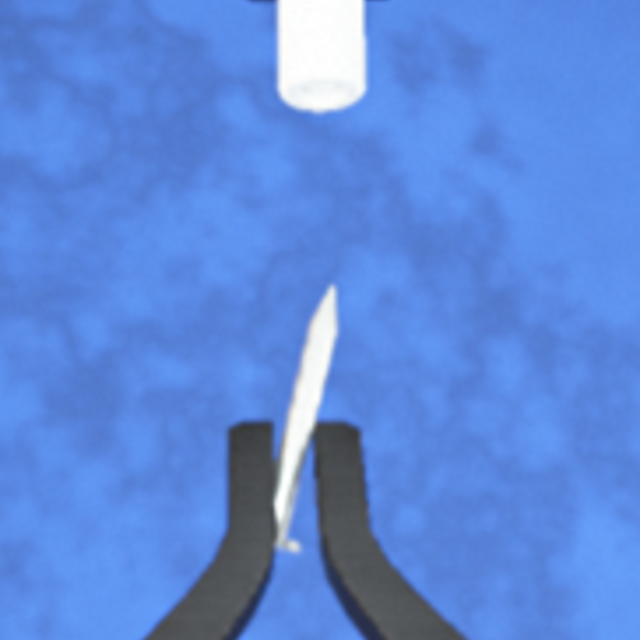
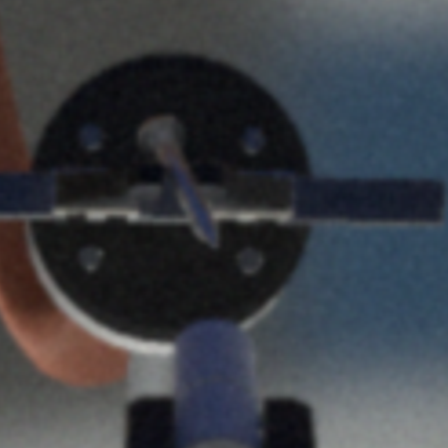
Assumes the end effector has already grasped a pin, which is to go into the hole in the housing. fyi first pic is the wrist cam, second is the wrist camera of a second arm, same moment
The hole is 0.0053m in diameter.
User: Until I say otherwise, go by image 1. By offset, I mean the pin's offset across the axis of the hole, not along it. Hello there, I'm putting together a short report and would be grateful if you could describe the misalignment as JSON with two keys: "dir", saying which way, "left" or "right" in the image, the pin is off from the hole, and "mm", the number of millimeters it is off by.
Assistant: {"dir": "right", "mm": 1.2}

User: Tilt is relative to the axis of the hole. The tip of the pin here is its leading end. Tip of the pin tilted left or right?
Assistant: Right

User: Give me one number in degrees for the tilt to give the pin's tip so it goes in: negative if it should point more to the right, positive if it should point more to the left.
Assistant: +14°

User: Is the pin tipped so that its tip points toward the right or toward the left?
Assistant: Its tip points toward the right.
